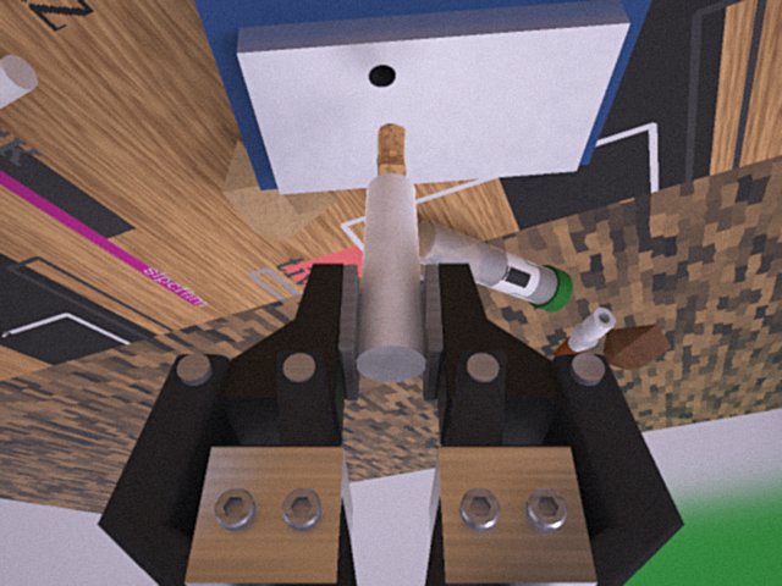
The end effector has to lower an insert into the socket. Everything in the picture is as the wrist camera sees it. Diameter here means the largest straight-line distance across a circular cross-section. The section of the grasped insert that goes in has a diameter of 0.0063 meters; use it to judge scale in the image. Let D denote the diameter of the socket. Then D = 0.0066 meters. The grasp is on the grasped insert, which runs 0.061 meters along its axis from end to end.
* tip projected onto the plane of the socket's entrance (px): (386, 89)
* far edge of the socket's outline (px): (383, 87)
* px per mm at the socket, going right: 4.2
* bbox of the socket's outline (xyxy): [368, 64, 396, 87]
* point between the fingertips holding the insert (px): (391, 293)
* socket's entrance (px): (382, 76)
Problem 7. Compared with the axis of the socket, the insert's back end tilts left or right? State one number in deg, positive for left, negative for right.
4
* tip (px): (391, 134)
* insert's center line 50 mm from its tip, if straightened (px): (411, 329)
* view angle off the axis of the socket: 40°
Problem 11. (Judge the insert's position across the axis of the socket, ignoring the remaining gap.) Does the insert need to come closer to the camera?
Yes.
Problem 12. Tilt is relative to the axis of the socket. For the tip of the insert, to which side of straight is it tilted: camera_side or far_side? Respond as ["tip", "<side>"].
["tip", "far_side"]
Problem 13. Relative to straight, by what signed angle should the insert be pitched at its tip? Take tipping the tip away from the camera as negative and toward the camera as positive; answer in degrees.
+9°
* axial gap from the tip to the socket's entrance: 0.015 m
